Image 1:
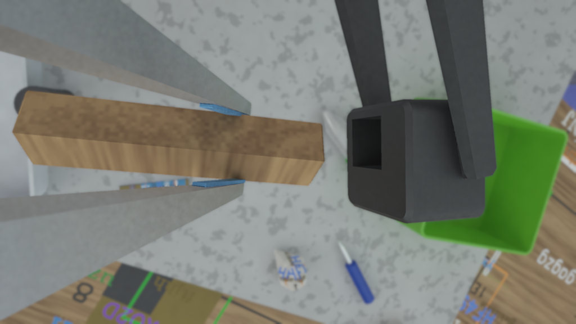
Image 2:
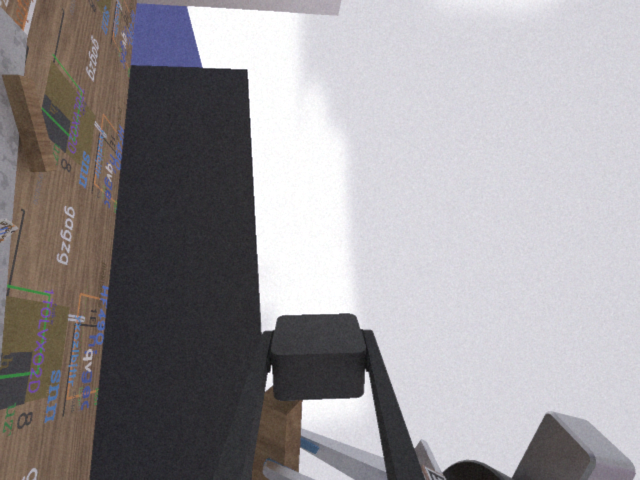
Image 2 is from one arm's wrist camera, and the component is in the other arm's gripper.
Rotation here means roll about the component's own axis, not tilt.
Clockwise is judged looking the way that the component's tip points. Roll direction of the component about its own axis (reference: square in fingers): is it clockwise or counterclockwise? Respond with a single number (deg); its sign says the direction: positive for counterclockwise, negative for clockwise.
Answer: 30

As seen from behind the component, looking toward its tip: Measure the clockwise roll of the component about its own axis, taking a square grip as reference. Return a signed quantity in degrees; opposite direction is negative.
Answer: -30

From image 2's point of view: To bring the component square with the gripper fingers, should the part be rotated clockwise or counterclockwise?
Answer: counterclockwise

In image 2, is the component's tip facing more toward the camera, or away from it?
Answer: toward

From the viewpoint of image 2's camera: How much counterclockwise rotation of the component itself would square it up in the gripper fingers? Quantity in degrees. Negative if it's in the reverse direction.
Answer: 30
